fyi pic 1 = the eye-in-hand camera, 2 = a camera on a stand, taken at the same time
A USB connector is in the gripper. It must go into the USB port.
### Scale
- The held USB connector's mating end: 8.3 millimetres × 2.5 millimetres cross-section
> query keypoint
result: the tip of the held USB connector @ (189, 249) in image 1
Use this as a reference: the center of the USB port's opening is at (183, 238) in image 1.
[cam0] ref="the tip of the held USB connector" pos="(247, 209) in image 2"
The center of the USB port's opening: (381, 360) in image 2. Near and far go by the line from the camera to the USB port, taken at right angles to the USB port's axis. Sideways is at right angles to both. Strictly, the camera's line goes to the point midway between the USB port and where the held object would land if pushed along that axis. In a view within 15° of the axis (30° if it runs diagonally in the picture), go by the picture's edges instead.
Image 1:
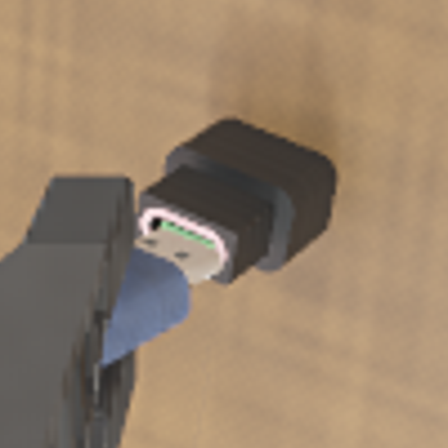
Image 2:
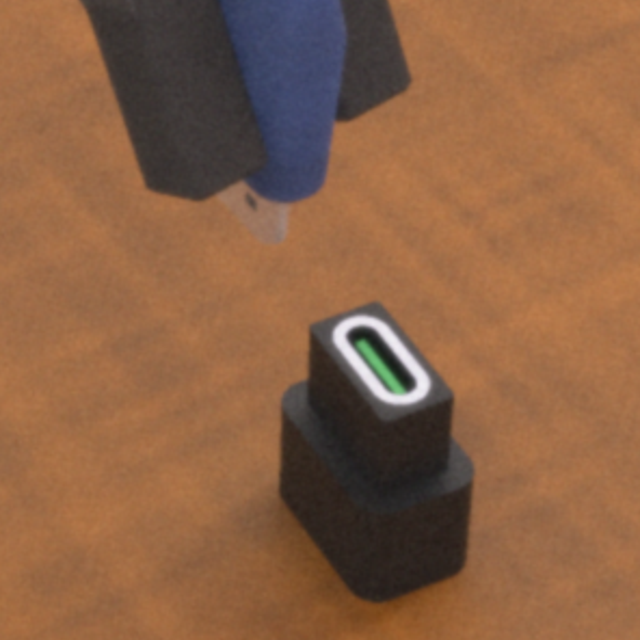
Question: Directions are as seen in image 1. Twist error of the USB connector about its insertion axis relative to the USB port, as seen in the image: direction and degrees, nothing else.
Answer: counterclockwise 8°

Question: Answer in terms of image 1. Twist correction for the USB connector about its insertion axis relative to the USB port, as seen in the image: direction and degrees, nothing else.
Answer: clockwise 8°

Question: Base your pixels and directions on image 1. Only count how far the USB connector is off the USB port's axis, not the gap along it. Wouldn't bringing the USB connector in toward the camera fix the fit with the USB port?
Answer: No

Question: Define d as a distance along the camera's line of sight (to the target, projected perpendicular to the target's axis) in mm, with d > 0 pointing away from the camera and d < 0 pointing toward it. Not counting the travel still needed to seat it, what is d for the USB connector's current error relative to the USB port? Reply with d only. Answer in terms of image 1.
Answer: -10.8

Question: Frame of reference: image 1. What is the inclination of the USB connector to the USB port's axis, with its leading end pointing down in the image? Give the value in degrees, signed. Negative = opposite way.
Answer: 6

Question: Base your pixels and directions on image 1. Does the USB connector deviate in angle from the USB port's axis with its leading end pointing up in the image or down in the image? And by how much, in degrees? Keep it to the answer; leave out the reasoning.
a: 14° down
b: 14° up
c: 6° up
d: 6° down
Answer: d

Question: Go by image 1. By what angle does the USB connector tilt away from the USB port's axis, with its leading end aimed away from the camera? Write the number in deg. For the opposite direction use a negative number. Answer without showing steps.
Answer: -5

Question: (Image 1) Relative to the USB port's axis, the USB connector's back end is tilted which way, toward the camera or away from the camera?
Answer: away
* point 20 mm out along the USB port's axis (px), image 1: (64, 323)
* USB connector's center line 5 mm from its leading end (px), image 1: (153, 268)
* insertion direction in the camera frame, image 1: [0.47, -0.18, 0.86]
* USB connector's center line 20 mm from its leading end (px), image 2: (269, 16)
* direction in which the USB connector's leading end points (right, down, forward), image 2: [-0.03, 0.57, 0.82]
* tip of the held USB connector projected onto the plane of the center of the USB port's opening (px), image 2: (245, 332)
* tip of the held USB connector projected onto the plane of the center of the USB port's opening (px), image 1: (257, 199)

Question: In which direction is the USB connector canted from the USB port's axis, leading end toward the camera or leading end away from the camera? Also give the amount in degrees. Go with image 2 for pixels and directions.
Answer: away, 7°

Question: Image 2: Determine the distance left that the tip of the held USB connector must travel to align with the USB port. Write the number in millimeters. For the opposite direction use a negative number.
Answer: -10.5
